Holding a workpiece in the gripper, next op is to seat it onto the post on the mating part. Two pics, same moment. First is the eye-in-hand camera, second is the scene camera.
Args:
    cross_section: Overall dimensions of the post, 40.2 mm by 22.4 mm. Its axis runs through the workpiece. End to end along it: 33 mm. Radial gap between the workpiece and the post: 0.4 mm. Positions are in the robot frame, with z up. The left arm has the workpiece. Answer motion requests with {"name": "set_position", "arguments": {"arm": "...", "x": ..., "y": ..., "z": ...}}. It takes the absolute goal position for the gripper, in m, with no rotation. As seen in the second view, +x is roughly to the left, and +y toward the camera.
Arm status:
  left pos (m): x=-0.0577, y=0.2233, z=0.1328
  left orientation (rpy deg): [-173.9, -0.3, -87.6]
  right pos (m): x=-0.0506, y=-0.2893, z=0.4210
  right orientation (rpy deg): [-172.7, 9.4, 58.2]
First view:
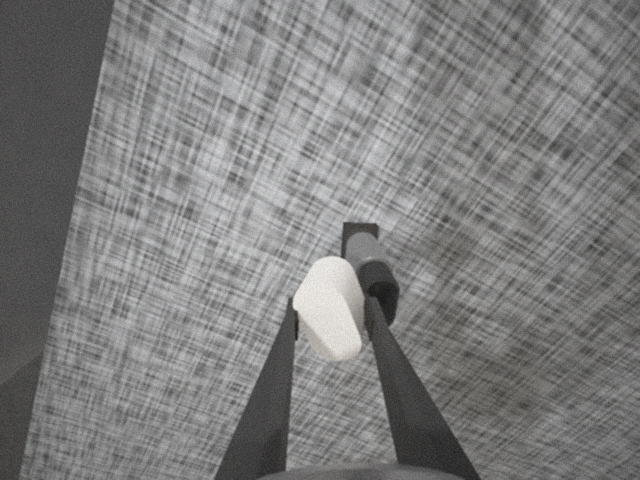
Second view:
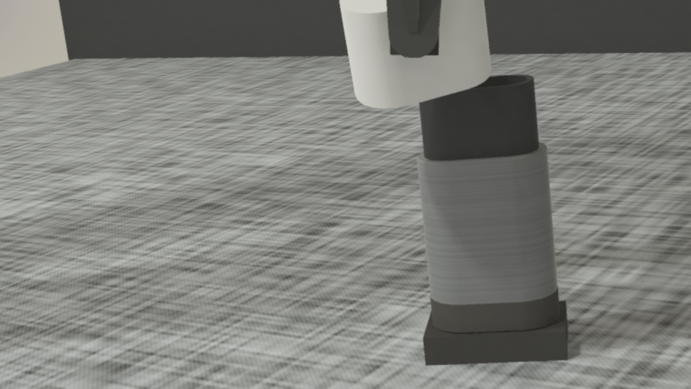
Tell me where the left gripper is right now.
x=-0.0577, y=0.2233, z=0.1328

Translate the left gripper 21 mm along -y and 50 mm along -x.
{"name": "set_position", "arguments": {"arm": "left", "x": -0.1077, "y": 0.2023, "z": 0.1328}}
